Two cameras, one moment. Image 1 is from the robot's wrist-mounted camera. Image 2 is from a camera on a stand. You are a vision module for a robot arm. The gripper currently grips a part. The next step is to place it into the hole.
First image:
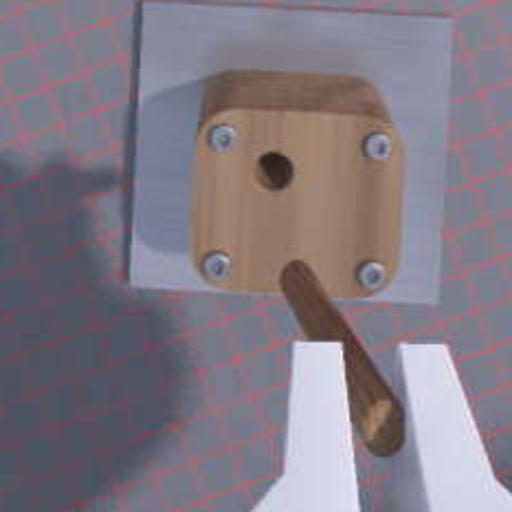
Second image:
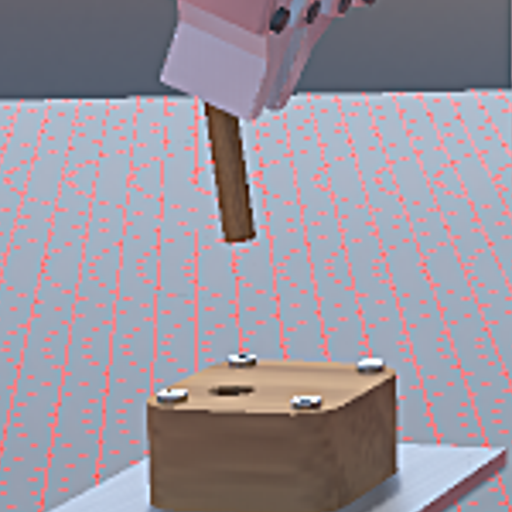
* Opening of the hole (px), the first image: (273, 173)
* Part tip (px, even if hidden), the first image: (295, 278)
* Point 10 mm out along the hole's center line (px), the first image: (275, 203)
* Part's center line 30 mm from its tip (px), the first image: (366, 396)
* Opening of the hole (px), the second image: (231, 390)
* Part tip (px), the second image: (240, 241)
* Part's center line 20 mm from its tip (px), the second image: (224, 133)
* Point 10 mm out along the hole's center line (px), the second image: (230, 336)
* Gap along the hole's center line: 27.4 mm
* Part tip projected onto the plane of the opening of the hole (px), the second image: (245, 387)
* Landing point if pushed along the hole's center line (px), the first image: (284, 181)
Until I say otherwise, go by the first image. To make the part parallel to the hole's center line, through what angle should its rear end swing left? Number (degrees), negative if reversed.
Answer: 13
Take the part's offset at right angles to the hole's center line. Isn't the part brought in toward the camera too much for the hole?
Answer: No
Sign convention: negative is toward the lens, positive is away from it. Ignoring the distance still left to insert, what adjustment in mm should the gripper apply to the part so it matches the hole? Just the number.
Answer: -1.8
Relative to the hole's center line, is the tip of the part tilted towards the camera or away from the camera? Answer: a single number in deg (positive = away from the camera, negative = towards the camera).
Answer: 10
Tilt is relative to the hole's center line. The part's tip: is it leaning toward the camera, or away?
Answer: away
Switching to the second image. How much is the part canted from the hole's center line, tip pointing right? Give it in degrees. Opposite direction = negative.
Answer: 6
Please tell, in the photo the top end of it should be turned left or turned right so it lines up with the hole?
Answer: right
